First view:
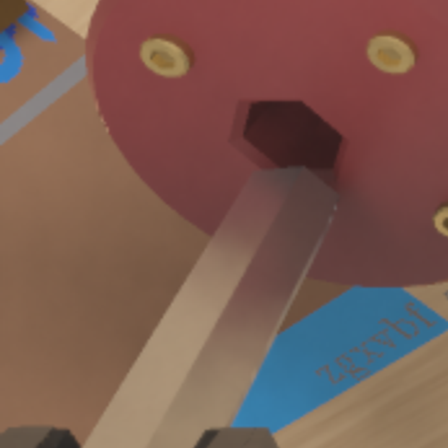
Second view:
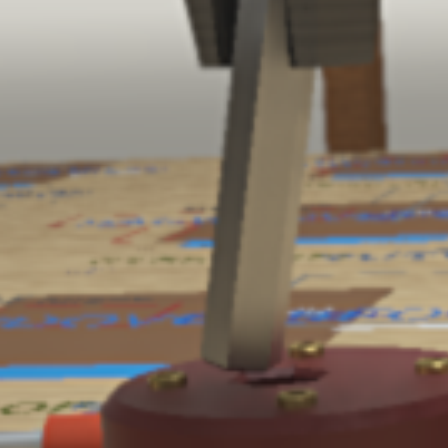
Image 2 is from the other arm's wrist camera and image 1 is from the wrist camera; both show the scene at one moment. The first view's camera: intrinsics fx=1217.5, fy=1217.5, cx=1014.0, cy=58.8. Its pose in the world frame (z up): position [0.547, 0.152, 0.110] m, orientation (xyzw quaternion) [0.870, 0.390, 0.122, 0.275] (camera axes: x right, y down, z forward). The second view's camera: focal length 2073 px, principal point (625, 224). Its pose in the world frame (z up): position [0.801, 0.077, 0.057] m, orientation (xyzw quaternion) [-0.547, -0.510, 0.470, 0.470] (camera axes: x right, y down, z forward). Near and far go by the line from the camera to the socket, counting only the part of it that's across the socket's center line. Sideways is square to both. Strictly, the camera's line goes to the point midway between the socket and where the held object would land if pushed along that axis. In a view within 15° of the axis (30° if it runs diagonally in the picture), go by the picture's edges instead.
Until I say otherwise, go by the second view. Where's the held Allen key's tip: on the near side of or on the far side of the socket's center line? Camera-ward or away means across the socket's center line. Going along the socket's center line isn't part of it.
near side

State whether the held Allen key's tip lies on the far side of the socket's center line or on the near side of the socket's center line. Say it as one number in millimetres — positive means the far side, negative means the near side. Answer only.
-3.4
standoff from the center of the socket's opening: 2.4 mm
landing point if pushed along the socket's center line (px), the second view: (241, 384)
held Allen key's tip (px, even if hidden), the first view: (293, 197)
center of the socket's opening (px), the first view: (288, 141)
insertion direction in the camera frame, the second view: [0.03, 0.99, 0.12]
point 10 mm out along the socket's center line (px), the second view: (274, 293)
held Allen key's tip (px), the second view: (240, 363)
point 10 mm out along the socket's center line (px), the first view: (238, 206)
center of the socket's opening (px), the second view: (278, 376)

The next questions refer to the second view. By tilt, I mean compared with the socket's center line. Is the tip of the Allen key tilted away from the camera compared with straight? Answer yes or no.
yes

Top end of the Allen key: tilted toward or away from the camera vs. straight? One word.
toward

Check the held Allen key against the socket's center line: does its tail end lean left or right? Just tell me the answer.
right

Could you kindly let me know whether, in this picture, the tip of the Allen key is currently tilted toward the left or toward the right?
The tip is tilted toward the left.
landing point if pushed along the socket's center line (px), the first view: (304, 182)

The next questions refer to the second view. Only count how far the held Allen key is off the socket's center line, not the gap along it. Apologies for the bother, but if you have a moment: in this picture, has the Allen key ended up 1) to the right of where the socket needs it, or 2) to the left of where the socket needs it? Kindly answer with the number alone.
2

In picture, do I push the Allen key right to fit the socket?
Yes

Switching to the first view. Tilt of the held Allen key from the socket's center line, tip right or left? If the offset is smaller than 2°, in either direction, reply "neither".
left

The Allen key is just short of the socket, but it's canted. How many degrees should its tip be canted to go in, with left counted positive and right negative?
-4°
